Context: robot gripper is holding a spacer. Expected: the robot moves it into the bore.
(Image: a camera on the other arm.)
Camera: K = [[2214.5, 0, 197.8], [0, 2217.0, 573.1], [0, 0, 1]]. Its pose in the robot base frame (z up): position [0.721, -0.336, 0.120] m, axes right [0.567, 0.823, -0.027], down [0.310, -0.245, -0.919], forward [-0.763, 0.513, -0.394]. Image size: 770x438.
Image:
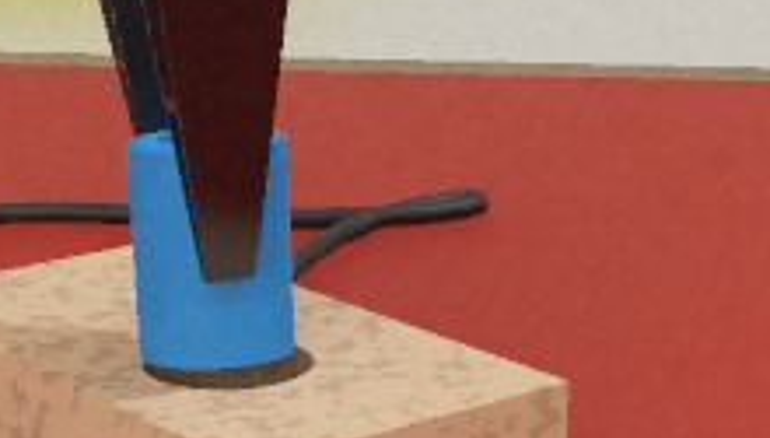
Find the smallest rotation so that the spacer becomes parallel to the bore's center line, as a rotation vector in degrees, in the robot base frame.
[1, 5, 0]
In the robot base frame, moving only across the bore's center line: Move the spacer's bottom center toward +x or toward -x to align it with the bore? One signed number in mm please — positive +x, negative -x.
2.3
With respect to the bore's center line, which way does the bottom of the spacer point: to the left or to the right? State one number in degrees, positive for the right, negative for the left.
1.7
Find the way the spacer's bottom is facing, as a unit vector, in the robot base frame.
[0.09, -0.02, -1.00]
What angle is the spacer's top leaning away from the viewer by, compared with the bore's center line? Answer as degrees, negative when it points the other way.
4.9
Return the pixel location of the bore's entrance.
(228, 362)
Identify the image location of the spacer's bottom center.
(217, 351)
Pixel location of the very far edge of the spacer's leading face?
(217, 334)
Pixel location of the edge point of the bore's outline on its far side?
(227, 337)
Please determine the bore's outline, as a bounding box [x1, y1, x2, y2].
[142, 337, 314, 390]
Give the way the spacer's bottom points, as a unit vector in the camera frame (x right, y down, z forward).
[0.06, 0.95, 0.31]
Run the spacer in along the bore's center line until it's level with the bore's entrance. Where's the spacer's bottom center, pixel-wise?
(217, 358)
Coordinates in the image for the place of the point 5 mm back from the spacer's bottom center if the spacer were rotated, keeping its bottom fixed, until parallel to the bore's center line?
(216, 316)
